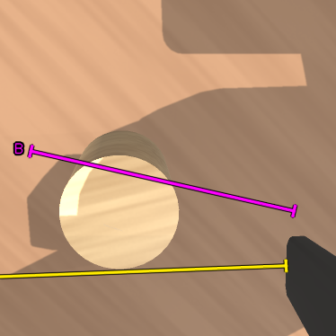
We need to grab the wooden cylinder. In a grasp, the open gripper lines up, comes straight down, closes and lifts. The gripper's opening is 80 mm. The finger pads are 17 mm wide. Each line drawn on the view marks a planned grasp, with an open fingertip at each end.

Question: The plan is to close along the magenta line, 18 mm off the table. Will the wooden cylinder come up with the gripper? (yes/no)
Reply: yes
